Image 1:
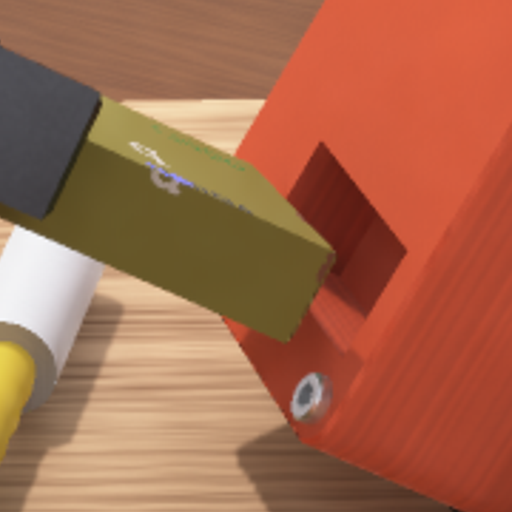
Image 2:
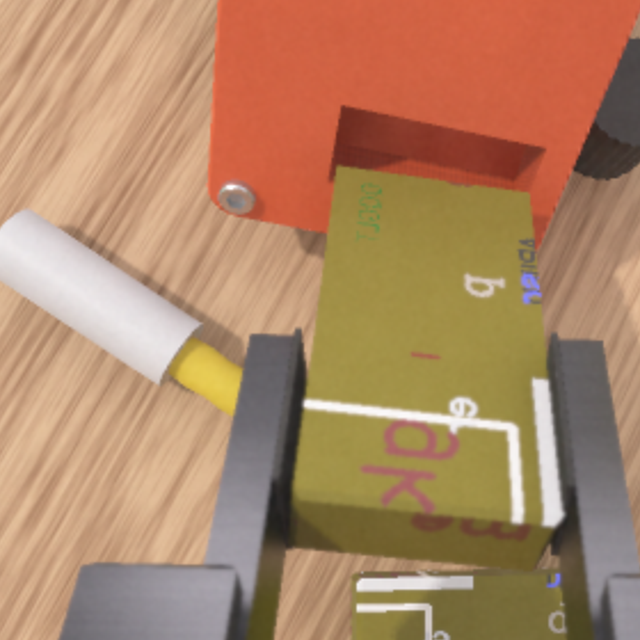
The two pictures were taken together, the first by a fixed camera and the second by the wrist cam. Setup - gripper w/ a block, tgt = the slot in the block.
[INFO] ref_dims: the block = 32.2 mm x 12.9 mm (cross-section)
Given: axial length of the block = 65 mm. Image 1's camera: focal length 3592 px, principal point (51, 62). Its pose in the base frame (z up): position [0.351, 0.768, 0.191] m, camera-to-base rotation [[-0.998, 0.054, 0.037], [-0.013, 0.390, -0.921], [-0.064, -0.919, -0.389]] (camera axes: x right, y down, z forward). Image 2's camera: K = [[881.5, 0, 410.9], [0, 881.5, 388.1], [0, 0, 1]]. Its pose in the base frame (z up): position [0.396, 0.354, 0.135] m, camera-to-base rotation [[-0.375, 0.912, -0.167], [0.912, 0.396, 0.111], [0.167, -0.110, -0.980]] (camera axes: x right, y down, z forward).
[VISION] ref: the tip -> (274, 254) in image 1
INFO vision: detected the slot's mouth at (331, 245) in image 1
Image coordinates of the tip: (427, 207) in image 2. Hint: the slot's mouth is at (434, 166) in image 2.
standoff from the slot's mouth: 6 mm
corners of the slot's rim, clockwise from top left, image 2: (341, 104), (547, 148), (518, 220), (327, 183)
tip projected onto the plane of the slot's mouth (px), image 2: (428, 185)
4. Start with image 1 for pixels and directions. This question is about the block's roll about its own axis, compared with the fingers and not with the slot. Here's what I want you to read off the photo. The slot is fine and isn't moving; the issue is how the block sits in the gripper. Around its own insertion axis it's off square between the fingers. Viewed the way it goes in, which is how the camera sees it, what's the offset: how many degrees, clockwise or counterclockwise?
9 degrees clockwise
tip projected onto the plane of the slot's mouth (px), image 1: (314, 272)
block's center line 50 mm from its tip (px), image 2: (423, 437)
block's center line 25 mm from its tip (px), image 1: (108, 179)
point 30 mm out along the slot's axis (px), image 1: (133, 155)
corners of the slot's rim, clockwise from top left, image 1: (321, 139), (407, 250), (342, 358), (260, 240)
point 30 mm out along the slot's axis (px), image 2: (433, 283)
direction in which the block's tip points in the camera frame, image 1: [0.84, 0.39, 0.37]
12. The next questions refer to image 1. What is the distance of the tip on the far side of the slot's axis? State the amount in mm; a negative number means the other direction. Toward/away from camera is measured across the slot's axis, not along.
1
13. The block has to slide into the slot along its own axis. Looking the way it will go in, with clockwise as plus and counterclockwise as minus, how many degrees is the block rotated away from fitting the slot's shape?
-4°
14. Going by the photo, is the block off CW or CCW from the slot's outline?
It's off 4° CCW.
